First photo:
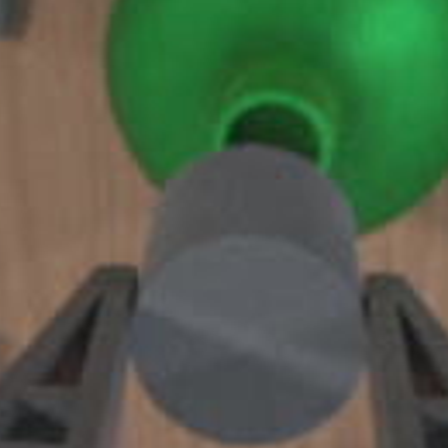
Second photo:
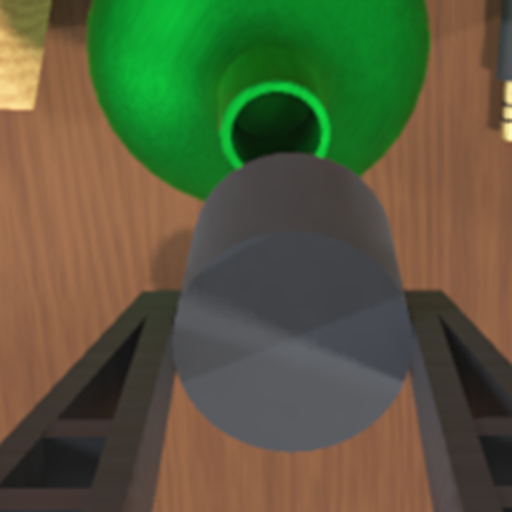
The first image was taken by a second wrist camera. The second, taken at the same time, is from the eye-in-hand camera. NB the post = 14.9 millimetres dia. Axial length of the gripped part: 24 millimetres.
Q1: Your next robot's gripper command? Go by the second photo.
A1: Tilt the gripped part's back end 3.6° right and 3.9° to the far side, pivoting on its leading end. Then guide it straight on.
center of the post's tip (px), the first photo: (271, 149)
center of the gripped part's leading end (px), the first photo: (251, 241)
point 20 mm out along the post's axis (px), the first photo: (258, 200)
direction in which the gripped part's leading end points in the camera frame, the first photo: [-0.06, -0.18, 0.98]
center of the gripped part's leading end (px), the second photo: (292, 247)
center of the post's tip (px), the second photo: (276, 134)
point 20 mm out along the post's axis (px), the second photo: (286, 190)
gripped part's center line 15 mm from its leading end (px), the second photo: (292, 304)
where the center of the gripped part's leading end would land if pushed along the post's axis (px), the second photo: (273, 138)
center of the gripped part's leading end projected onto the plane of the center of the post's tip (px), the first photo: (275, 145)
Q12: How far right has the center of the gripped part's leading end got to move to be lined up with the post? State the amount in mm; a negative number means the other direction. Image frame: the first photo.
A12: -0.3
